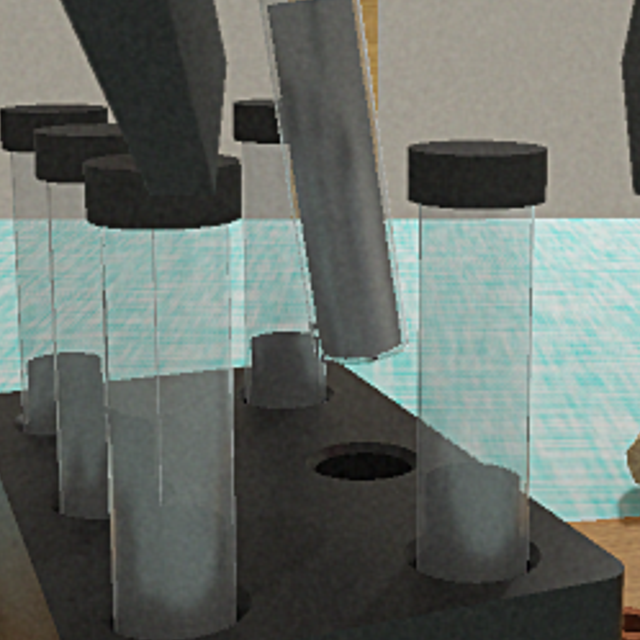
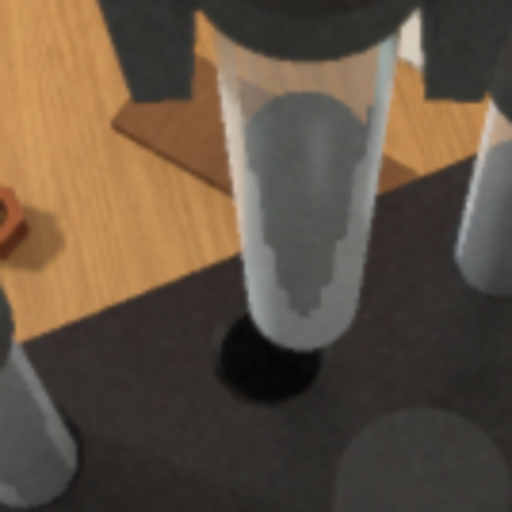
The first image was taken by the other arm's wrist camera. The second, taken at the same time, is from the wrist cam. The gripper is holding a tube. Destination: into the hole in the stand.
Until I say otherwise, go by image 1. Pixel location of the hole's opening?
[363, 460]
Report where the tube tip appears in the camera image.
[362, 352]
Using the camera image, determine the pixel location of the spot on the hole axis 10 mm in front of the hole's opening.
[363, 407]
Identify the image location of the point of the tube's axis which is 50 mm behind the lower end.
[319, 69]
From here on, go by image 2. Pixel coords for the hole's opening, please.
[271, 350]
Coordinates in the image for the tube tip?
[303, 298]
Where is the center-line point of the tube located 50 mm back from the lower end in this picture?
[304, 187]
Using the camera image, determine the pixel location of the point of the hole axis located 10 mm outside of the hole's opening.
[269, 328]
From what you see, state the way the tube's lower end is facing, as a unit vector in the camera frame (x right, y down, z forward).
[-0.01, 0.38, 0.92]
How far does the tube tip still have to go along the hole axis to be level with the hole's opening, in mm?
21.8 mm
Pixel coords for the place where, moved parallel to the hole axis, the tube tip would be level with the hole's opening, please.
[303, 349]
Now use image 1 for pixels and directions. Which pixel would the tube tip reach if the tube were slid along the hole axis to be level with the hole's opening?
[363, 470]
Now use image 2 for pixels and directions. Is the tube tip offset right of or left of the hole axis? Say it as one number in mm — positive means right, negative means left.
5.6
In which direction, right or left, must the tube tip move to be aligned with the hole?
left
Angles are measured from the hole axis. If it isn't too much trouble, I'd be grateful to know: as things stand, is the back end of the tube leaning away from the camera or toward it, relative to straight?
Toward
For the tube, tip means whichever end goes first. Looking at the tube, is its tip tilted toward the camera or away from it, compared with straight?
away
